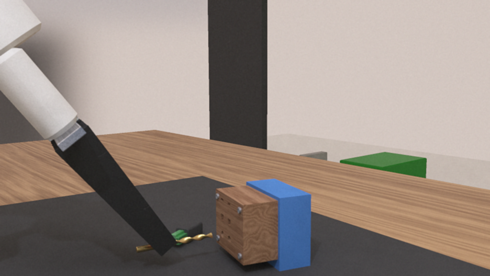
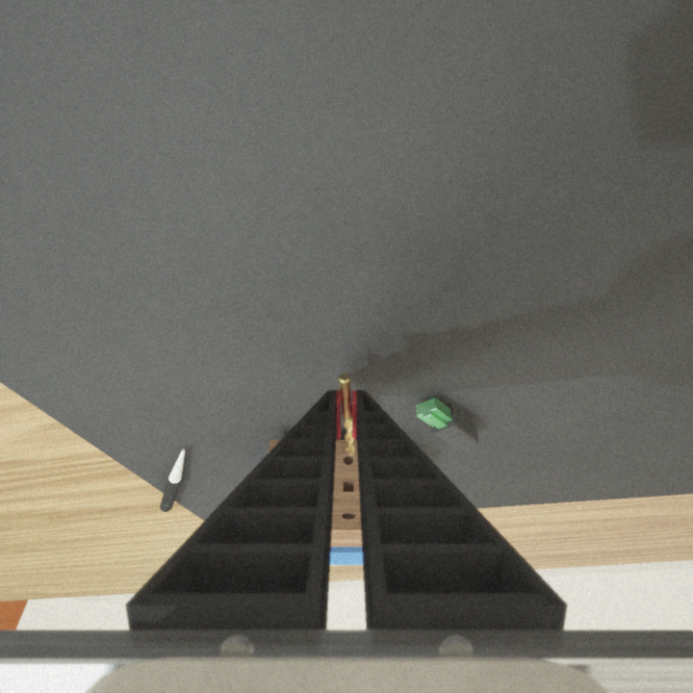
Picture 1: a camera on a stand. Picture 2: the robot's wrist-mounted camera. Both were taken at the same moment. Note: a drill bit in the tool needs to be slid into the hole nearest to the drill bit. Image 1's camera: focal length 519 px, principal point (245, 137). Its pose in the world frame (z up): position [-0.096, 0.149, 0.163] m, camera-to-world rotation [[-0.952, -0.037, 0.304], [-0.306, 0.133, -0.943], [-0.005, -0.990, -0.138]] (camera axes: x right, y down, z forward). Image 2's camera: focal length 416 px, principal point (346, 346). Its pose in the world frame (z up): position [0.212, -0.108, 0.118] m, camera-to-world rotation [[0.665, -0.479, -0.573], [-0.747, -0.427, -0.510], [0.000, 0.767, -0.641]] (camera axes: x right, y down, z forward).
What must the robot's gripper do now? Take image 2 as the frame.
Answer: Swing the drill bit's rear end 3 degrees right, pivoting on its leading end. Shift the drill bit 0.9 mm left. Then push it straight in.
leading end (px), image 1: (211, 235)
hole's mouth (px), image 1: (222, 234)
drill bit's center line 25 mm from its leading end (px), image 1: (183, 240)
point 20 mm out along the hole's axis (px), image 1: (200, 237)
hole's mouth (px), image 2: (348, 459)
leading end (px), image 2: (350, 452)
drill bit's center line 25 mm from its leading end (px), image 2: (348, 427)
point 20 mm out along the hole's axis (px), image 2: (348, 442)
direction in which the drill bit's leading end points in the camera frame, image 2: [0.04, 0.66, 0.75]
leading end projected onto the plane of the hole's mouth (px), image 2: (350, 459)
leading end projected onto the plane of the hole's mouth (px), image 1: (222, 233)
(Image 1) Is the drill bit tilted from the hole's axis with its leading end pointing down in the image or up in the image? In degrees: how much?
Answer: 3 degrees up
